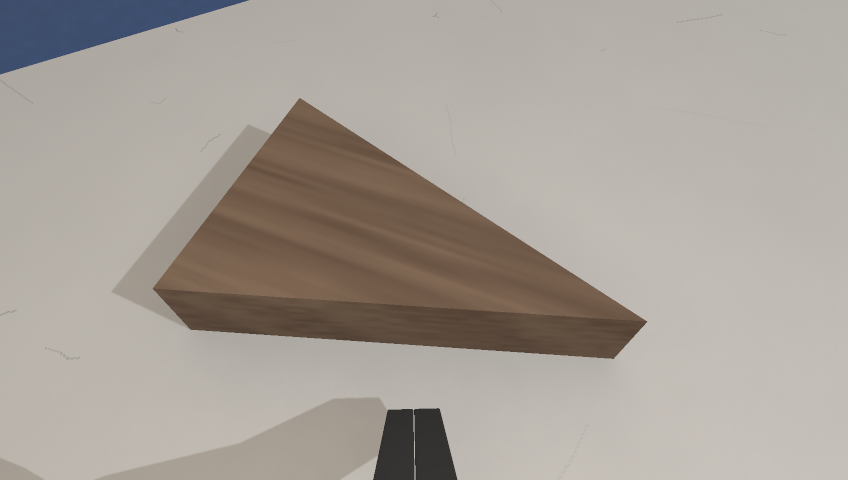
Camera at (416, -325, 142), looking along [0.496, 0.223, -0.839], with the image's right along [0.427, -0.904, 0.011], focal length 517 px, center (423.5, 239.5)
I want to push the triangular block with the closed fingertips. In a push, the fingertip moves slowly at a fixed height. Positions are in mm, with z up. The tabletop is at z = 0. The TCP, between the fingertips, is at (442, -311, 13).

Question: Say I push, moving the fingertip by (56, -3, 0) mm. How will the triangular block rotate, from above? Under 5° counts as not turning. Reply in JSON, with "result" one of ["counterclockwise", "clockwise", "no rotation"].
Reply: {"result": "counterclockwise"}
